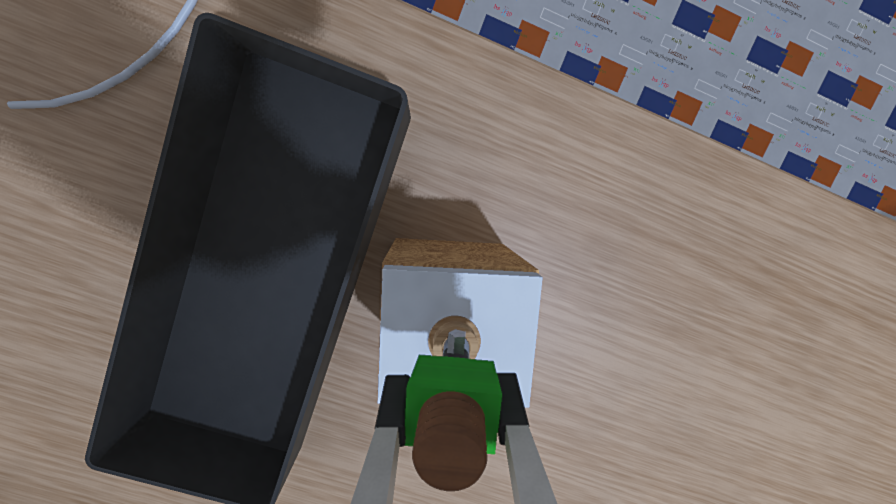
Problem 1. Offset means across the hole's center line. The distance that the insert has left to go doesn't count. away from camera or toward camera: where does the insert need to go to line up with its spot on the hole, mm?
away from camera, 4 mm
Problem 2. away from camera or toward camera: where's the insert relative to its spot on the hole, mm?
toward camera, 4 mm
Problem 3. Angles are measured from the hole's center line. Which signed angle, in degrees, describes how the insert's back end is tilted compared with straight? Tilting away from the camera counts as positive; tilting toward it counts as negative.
+4°
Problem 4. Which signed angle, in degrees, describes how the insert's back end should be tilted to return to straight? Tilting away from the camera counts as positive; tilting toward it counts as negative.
-4°
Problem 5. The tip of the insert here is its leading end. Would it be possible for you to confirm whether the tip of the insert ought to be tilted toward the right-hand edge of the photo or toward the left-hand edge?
It ought to be tilted toward the left-hand edge.
